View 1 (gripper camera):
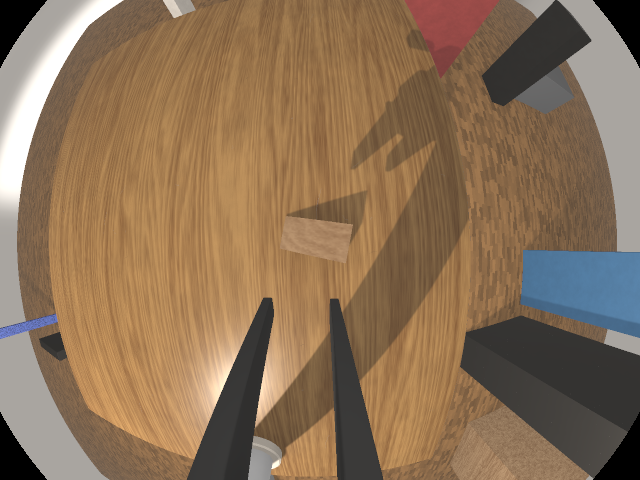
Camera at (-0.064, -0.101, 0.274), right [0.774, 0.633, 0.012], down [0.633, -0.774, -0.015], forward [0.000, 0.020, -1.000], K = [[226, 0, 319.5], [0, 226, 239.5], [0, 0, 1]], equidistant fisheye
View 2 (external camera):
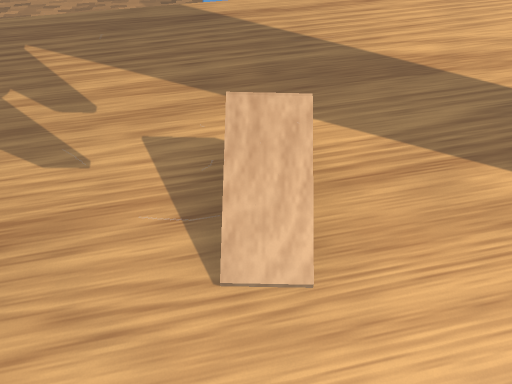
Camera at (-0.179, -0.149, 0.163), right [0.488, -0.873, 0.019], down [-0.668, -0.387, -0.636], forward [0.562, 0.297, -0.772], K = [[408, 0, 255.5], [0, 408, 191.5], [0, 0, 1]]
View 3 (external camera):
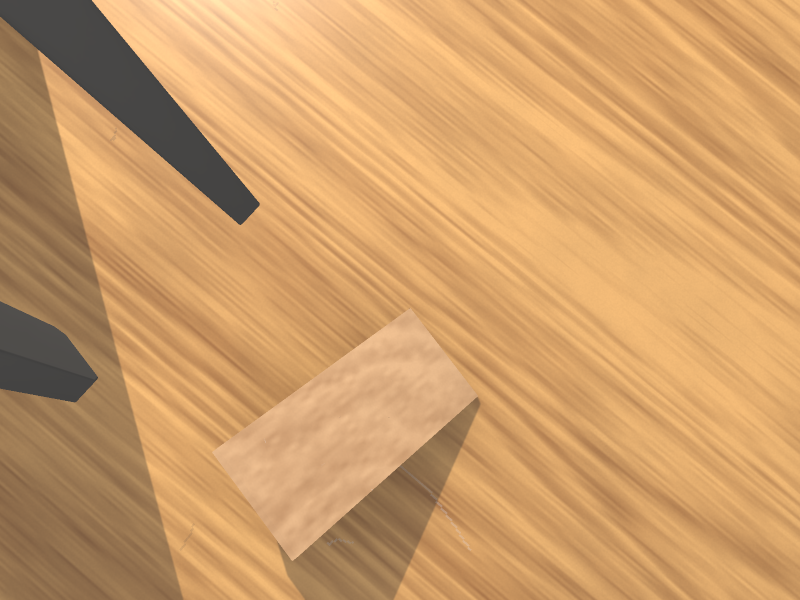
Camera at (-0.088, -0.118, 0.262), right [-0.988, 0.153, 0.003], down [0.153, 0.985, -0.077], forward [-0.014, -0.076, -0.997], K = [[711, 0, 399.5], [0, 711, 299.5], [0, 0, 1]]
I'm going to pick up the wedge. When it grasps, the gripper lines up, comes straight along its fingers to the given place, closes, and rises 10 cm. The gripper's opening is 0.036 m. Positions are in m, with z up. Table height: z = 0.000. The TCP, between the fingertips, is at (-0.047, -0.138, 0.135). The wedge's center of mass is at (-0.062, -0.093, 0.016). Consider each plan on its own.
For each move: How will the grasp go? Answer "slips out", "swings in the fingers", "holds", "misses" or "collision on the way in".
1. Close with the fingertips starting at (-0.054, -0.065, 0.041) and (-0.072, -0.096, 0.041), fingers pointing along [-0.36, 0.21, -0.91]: collision on the way in
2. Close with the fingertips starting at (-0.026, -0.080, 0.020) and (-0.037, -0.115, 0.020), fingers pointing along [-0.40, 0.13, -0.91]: slips out
